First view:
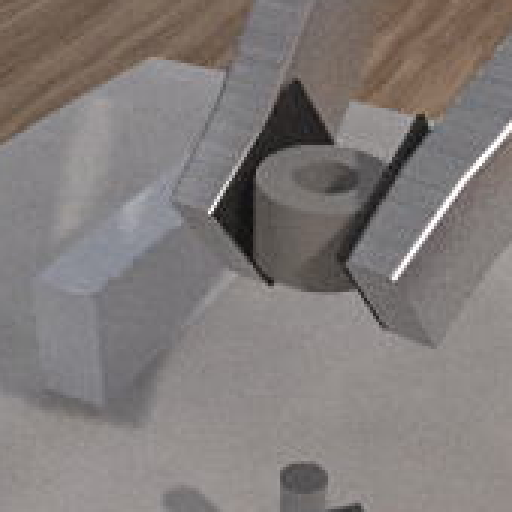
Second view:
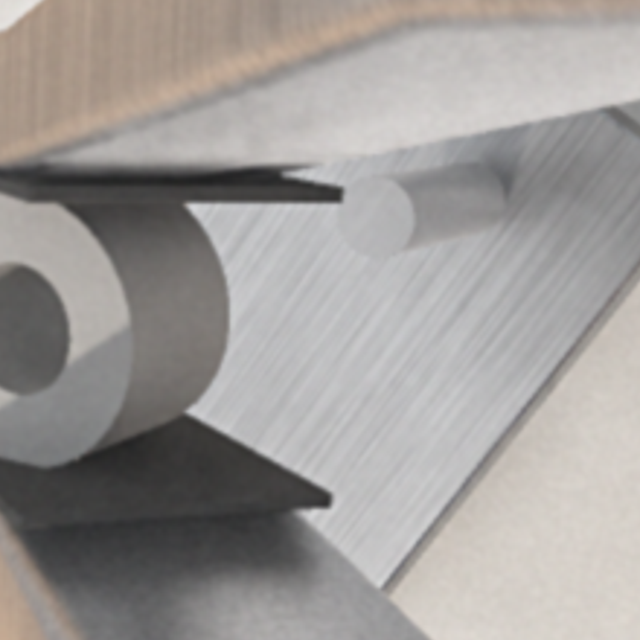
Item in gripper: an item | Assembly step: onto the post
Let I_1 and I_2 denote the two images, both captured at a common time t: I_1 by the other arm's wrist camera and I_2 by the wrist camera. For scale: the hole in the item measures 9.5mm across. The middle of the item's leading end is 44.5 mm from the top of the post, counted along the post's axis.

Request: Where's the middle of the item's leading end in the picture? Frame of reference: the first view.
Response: (321, 256)
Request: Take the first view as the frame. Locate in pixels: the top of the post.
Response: (303, 477)
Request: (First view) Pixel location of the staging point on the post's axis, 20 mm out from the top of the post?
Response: (306, 381)
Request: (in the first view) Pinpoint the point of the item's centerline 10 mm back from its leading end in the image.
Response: (325, 196)
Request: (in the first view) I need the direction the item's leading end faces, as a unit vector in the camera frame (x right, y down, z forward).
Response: [-0.04, 0.72, 0.69]
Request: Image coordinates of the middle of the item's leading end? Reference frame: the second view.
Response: (121, 299)
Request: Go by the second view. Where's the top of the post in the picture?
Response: (374, 217)
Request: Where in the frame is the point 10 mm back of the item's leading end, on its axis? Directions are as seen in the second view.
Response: (43, 321)
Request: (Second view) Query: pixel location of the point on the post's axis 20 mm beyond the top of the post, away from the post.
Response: (280, 235)
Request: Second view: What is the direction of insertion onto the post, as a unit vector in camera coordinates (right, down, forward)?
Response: [0.60, -0.02, 0.80]
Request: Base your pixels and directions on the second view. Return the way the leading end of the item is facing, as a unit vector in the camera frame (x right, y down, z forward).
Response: [0.61, -0.06, 0.79]
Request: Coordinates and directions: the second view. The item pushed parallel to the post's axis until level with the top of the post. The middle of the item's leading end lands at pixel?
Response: (364, 244)
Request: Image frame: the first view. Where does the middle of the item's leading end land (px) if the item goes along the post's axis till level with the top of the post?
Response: (314, 487)
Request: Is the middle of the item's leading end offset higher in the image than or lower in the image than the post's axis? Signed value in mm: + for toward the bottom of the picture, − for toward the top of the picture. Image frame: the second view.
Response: +2.4
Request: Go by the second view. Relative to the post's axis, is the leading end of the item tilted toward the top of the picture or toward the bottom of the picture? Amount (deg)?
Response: 2° up
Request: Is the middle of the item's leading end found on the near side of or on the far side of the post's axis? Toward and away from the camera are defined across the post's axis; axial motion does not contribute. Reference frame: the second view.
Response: Far side
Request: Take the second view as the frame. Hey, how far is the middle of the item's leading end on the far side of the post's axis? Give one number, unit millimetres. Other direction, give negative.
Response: +1.7
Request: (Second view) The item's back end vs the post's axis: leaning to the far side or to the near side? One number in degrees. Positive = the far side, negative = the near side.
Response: +2
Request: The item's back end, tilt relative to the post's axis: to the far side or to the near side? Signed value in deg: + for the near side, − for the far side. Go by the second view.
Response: -2
